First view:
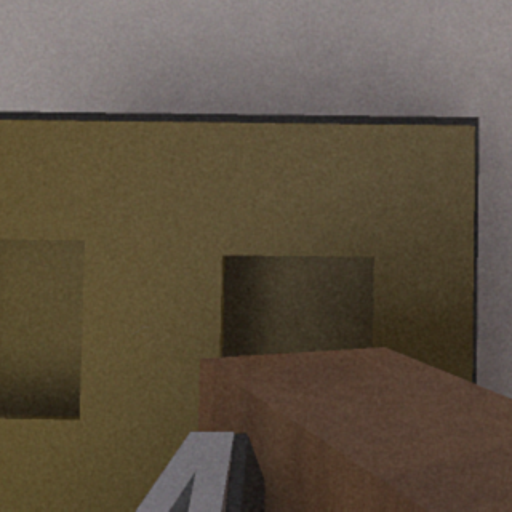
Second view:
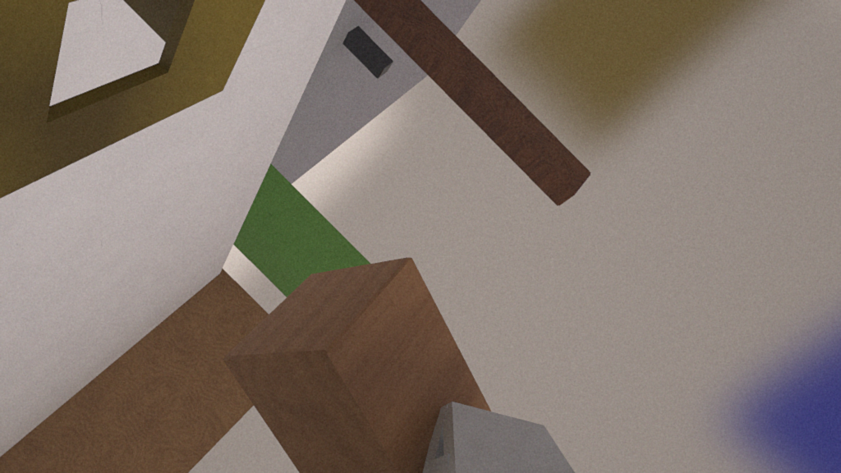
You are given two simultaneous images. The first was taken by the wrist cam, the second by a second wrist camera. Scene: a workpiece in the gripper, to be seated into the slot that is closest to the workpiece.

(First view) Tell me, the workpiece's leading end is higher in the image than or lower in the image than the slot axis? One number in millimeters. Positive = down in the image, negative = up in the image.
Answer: 5

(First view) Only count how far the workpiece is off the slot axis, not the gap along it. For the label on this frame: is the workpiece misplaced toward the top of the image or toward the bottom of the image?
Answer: Bottom

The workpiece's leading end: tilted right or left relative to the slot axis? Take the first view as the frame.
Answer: Left

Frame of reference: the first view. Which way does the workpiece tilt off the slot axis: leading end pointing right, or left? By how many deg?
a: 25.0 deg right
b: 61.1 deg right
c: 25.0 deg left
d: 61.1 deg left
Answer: c

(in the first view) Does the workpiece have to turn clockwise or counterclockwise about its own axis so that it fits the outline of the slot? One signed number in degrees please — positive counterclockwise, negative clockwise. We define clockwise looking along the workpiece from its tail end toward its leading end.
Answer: 0.0

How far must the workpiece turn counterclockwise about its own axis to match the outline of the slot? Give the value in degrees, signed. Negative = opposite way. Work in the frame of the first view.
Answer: 0.0

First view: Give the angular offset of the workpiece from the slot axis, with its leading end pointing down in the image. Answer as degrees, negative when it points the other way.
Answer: 0.7
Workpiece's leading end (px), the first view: (292, 450)
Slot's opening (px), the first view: (296, 333)
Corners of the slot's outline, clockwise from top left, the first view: (222, 255), (374, 257), (371, 412), (218, 409)
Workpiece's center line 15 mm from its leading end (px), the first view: (338, 484)
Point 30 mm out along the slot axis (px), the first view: (267, 373)
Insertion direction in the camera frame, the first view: [0.02, 0.06, 1.00]
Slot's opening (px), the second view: (127, 43)
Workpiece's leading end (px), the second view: (317, 306)
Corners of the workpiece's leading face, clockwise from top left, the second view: (221, 357), (311, 273), (410, 255), (325, 351)
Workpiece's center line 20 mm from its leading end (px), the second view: (379, 410)
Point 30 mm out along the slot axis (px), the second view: (276, 192)
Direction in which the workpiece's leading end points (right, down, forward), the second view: [-0.43, -0.84, -0.33]
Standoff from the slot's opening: 46 mm
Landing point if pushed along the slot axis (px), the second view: (89, 80)
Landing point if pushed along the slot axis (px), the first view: (330, 369)

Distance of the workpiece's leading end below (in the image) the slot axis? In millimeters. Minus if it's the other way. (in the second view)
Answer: 7

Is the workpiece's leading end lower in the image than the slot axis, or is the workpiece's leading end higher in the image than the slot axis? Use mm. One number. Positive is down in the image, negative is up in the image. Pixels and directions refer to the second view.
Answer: 7

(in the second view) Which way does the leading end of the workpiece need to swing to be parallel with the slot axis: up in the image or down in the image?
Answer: Down

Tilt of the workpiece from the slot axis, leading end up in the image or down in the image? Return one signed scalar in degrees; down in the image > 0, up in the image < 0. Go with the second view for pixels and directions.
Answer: -14.1
